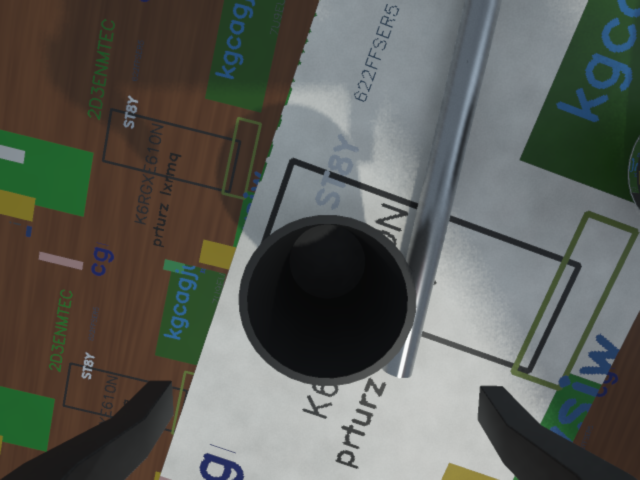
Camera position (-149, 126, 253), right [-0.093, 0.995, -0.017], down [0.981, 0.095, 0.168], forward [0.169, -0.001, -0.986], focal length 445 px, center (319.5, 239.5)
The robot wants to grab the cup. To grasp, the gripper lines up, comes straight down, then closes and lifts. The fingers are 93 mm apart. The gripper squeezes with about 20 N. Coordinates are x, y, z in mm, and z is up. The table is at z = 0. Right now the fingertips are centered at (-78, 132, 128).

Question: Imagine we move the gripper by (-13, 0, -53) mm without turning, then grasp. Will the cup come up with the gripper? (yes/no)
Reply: yes
